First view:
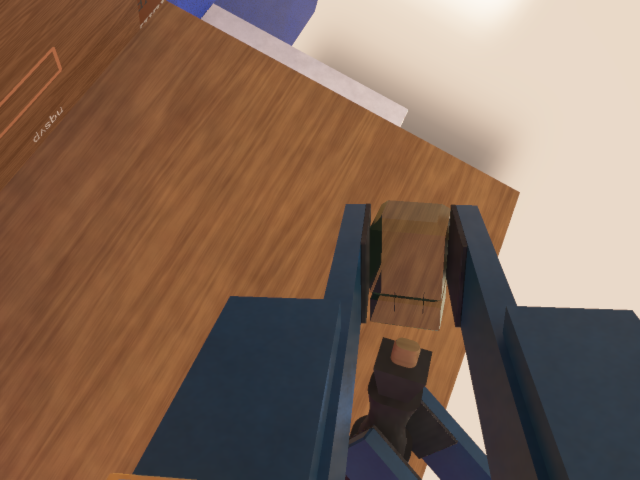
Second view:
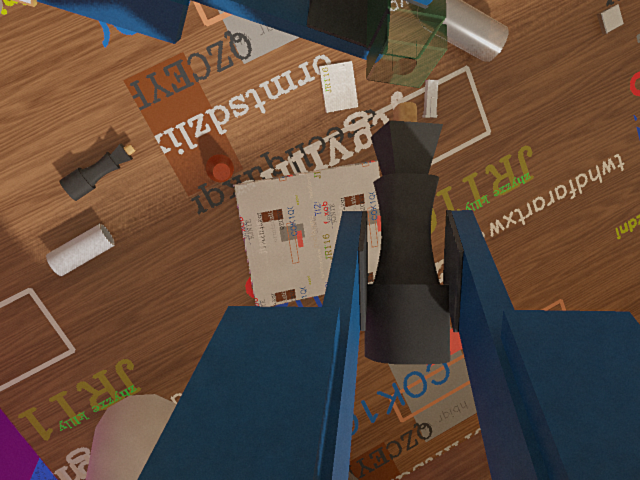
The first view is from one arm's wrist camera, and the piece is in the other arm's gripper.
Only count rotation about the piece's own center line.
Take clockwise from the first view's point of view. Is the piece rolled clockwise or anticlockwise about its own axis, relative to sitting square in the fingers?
Anticlockwise

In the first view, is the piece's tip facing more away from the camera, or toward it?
Toward

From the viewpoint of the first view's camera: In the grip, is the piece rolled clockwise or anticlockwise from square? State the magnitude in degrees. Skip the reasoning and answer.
Anticlockwise, 18 degrees
